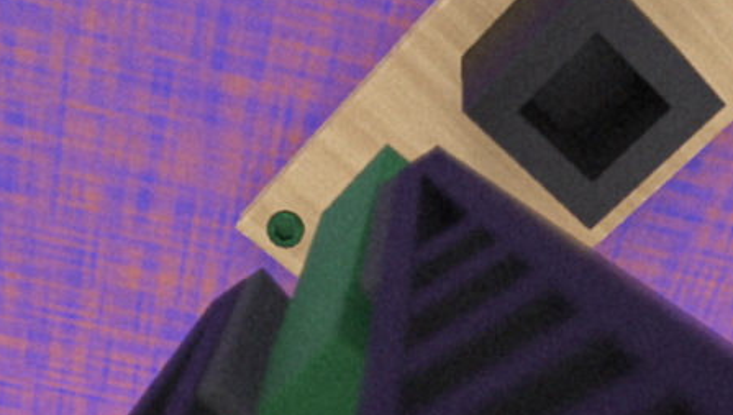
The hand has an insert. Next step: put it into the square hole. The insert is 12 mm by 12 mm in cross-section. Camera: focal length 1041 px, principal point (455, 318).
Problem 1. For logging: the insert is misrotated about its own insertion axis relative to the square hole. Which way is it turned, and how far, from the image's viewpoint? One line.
counterclockwise 1.8 degrees
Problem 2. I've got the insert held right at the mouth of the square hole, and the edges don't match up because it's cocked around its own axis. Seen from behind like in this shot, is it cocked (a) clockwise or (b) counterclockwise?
b
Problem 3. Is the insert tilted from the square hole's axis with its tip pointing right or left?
right
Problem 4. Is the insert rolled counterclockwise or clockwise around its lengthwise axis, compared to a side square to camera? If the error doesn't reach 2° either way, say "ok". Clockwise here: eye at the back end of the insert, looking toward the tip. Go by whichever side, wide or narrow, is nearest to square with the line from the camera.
clockwise
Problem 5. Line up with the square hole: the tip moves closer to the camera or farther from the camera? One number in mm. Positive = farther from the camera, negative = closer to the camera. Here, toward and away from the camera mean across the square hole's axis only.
-8
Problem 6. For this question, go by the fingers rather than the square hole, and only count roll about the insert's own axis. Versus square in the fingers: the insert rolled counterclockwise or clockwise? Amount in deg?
counterclockwise, 12.9°
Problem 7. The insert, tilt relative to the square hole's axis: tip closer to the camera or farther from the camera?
closer
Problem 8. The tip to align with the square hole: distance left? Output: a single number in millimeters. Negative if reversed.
-24
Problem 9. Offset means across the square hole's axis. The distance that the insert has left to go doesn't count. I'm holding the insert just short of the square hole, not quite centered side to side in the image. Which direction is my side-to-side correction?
Rightward.
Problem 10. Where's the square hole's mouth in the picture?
(594, 109)
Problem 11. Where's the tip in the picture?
(394, 210)
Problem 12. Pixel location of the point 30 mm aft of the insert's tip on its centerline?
(359, 362)
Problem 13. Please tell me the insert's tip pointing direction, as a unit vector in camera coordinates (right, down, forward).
[0.06, -0.55, 0.83]
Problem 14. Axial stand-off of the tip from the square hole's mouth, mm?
4 mm
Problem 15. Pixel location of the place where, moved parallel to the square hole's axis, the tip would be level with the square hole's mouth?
(396, 196)
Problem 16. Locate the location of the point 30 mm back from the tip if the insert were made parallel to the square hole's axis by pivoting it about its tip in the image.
(376, 331)
